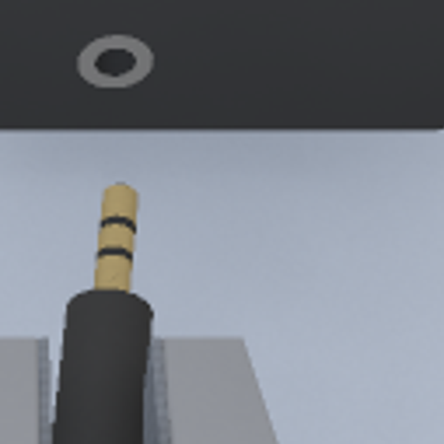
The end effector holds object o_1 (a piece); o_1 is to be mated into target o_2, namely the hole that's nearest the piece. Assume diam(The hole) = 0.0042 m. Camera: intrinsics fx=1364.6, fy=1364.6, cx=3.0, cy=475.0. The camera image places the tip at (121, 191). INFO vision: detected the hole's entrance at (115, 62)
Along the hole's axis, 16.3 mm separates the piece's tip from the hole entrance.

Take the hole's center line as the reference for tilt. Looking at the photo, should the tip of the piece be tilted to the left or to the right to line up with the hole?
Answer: To the left.

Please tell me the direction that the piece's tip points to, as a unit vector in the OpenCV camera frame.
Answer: [0.11, -0.90, 0.42]

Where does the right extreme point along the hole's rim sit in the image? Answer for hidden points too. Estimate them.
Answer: (135, 60)

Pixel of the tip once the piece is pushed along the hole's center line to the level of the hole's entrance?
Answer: (115, 62)

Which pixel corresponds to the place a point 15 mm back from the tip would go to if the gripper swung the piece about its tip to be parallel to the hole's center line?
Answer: (126, 322)

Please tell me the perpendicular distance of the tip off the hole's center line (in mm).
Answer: 0.0 mm
